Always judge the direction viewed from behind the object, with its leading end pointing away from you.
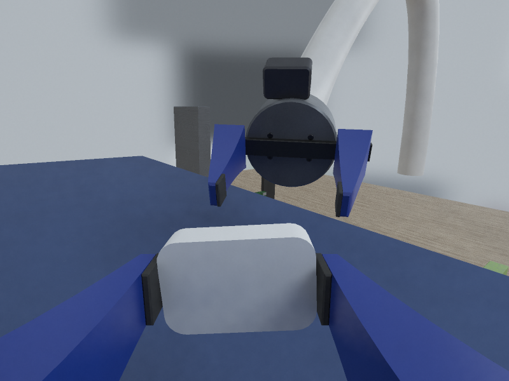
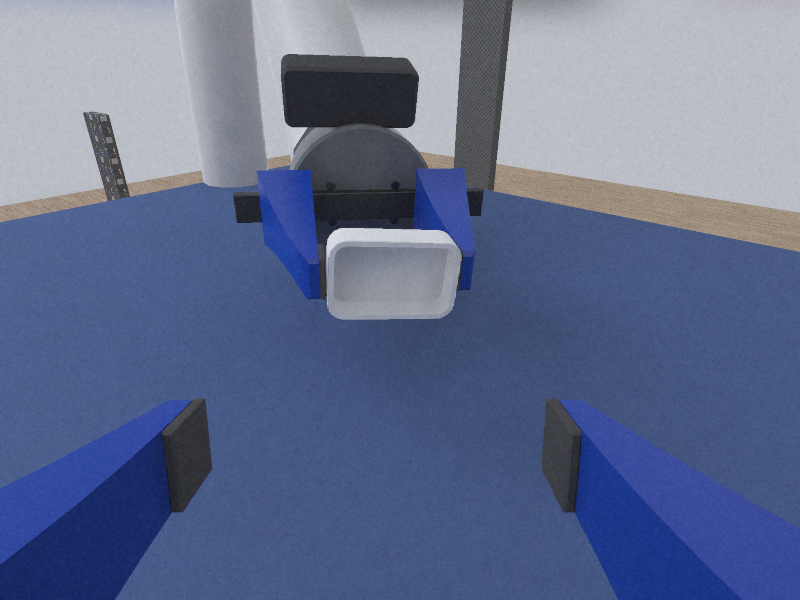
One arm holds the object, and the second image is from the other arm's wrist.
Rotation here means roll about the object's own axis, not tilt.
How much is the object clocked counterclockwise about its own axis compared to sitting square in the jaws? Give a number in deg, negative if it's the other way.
+3
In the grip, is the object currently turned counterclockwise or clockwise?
Counterclockwise
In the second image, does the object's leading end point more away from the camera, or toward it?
Toward
